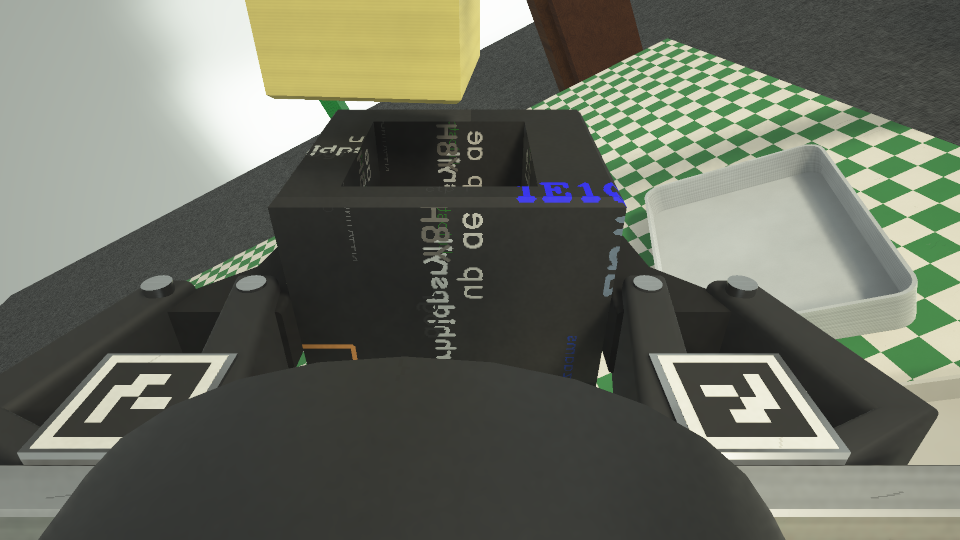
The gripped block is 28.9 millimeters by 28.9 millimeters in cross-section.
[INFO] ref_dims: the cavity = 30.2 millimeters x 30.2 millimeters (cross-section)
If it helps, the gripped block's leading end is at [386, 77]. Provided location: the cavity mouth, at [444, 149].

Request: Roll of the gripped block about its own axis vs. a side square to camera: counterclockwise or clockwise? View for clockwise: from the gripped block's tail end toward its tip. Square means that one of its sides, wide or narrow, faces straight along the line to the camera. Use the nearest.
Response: clockwise

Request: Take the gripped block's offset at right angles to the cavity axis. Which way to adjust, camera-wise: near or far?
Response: Near.

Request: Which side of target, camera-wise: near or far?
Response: Far.

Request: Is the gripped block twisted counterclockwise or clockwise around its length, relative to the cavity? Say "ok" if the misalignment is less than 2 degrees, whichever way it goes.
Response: clockwise

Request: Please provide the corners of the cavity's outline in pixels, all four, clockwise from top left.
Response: [373, 121], [524, 121], [537, 186], [340, 186]

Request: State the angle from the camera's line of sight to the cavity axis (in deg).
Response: 69 degrees

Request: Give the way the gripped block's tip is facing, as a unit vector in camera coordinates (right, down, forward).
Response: [0.00, 0.83, 0.56]

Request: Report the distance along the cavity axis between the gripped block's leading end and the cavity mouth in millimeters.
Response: 11.7 mm

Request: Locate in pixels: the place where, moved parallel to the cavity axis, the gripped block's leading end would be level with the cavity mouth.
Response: [392, 144]

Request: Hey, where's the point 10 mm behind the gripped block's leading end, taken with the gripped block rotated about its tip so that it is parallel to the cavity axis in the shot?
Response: [380, 11]
